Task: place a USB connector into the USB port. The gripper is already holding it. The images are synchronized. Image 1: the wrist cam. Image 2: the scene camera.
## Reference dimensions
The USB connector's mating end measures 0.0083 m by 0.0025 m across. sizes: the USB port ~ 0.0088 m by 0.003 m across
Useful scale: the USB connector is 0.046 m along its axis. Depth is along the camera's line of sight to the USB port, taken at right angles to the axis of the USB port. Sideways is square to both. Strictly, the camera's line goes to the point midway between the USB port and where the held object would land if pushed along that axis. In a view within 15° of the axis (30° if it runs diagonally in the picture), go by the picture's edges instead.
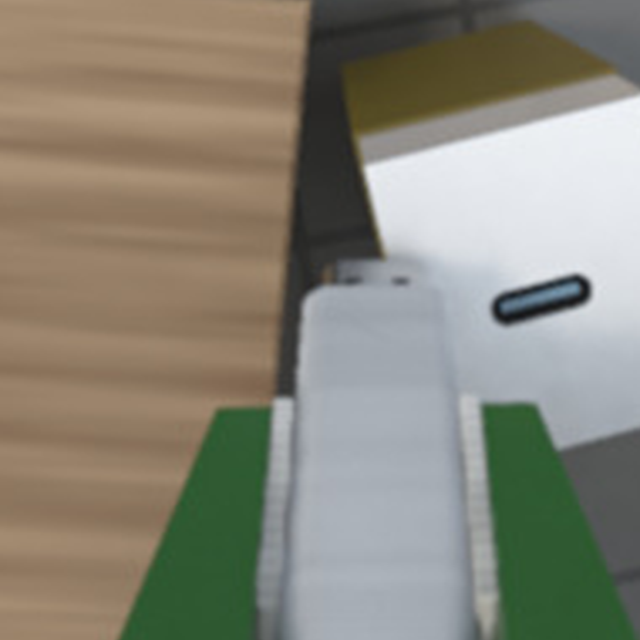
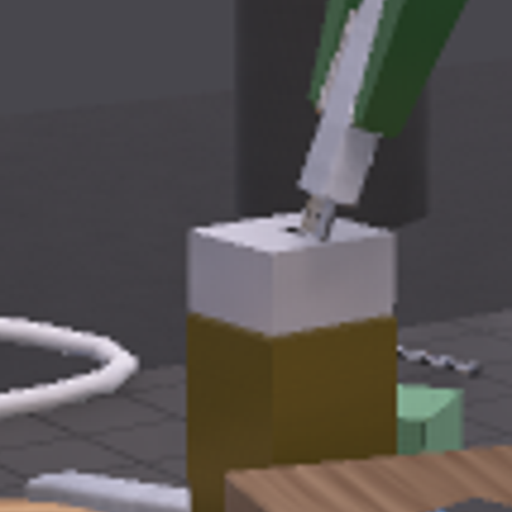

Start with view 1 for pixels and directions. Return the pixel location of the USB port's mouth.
(541, 299)
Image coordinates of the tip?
(377, 272)
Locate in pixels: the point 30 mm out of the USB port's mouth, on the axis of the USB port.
(612, 421)
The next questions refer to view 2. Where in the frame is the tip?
(313, 235)
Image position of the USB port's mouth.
(297, 231)
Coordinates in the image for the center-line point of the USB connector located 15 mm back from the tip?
(341, 153)
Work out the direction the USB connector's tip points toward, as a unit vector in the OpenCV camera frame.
[-0.32, 0.94, 0.14]
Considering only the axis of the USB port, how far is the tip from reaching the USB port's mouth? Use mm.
2.2 mm
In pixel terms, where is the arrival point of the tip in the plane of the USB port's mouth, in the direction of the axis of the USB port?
(313, 247)
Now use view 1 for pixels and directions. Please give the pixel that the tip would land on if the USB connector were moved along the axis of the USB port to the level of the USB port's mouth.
(376, 265)
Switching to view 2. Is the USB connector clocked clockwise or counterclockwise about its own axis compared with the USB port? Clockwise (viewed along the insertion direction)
Clockwise
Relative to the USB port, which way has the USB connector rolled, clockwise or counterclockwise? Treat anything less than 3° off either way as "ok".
Clockwise
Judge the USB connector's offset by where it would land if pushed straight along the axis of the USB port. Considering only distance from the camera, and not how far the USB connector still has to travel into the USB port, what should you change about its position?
Move it farther from the camera
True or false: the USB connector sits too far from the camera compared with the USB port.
False
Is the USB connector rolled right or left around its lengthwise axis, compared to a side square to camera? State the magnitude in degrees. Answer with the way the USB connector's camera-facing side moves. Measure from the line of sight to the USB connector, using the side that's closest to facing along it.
Hard to tell from this view: somewhere between 8° right and 54° right. I'd look again from closer, or from another side.
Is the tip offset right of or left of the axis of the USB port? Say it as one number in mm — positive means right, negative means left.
2.7
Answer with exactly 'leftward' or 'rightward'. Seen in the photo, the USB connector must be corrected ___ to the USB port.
leftward
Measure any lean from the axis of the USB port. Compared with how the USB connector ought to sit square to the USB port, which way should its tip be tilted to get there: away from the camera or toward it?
Away from the camera
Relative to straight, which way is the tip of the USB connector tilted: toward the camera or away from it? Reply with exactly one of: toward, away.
toward
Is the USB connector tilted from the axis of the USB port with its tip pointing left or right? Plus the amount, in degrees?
Left, 19°
